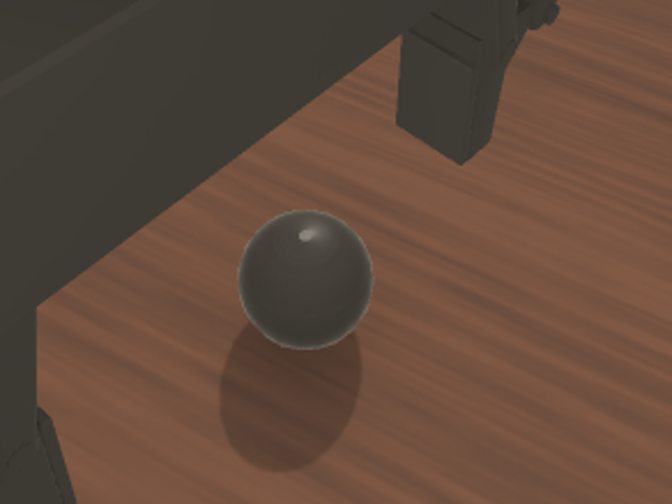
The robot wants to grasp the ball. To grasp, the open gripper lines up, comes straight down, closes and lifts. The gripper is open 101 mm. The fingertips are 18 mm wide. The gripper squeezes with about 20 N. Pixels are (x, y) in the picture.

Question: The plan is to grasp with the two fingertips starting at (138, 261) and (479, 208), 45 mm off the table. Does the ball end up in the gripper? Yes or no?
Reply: No
